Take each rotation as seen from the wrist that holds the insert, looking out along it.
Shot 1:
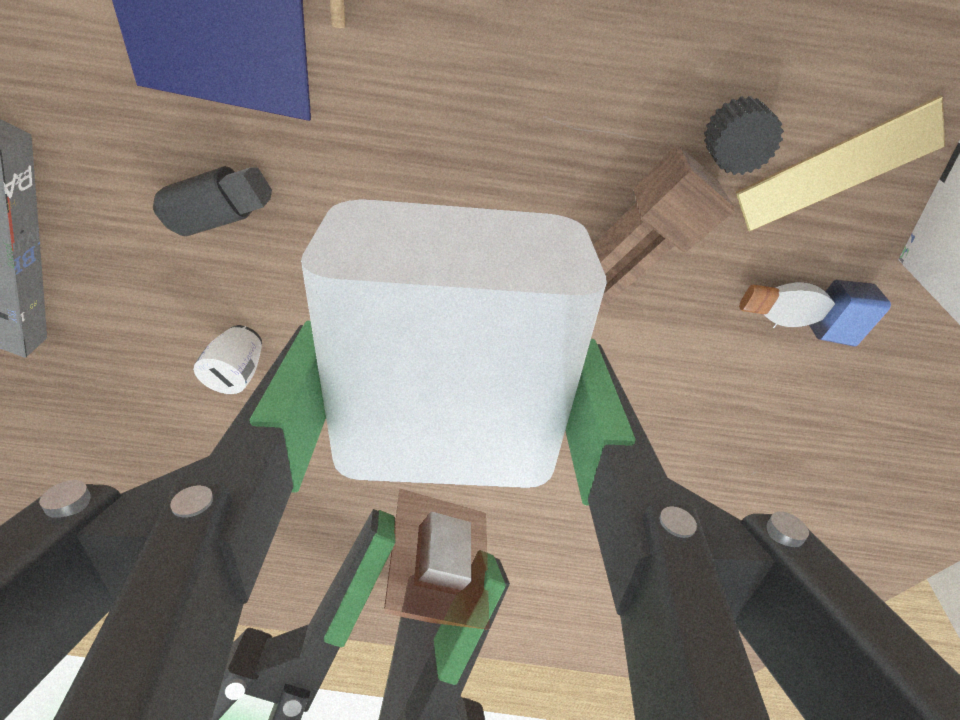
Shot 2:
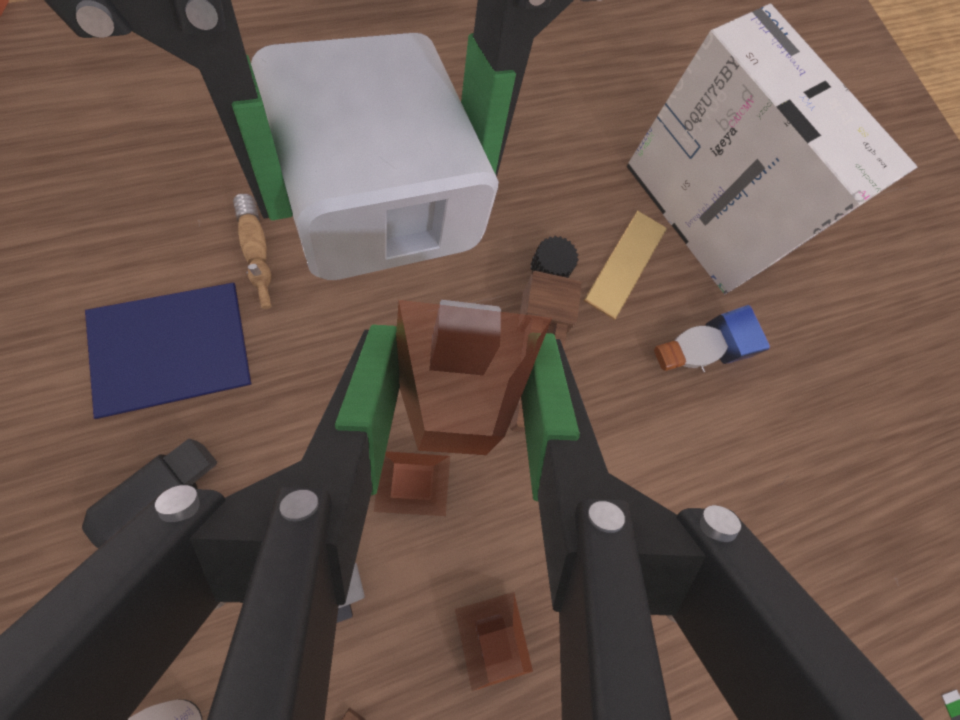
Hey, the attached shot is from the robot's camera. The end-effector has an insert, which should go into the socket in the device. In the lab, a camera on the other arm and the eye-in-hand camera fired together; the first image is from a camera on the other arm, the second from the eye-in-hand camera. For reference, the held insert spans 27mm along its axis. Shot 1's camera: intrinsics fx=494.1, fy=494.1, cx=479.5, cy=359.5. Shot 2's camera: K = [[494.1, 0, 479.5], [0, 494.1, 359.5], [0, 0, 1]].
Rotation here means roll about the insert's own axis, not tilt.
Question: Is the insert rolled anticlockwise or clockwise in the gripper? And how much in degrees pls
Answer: 8° clockwise
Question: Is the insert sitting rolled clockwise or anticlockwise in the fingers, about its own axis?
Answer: clockwise
